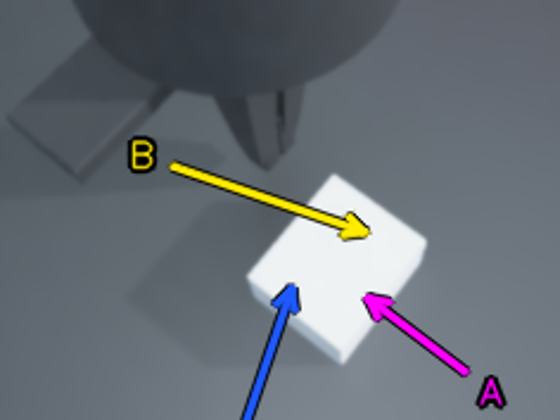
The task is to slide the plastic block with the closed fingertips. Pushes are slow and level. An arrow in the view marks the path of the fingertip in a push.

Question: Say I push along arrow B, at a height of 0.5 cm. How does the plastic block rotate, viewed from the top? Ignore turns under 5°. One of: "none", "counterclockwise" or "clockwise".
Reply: clockwise
